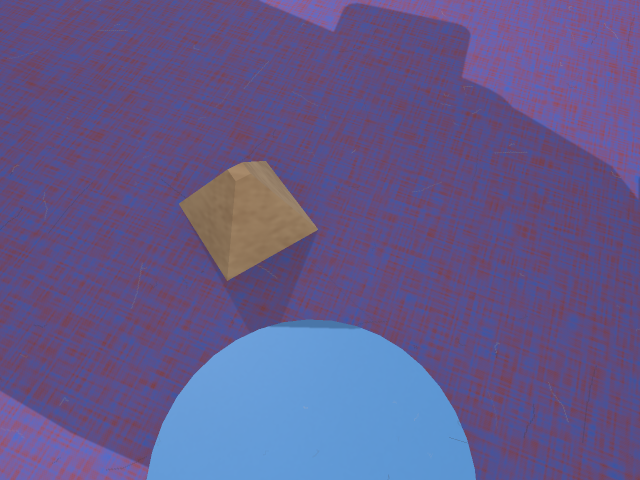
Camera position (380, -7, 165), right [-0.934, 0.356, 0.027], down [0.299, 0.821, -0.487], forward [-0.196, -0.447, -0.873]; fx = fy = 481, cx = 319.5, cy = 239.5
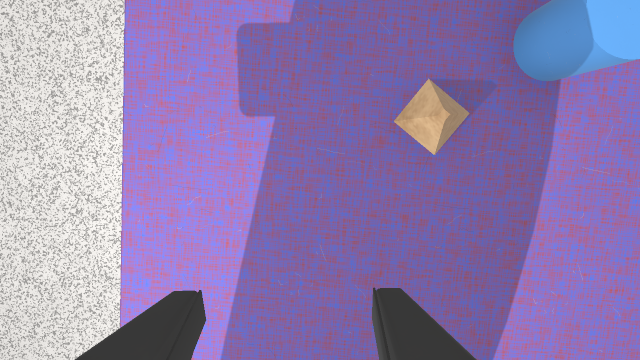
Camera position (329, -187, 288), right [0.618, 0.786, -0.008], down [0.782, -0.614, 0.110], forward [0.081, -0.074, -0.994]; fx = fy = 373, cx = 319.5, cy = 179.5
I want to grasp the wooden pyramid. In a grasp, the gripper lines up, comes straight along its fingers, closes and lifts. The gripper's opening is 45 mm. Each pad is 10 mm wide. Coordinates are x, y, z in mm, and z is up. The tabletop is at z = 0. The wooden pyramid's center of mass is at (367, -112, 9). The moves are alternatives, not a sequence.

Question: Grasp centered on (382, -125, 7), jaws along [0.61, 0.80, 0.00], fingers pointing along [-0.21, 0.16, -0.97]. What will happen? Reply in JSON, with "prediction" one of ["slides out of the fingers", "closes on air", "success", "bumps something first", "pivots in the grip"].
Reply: {"prediction": "slides out of the fingers"}

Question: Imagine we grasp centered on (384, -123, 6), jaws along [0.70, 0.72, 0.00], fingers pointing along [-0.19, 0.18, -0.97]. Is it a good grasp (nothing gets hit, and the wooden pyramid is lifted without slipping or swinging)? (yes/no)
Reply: no
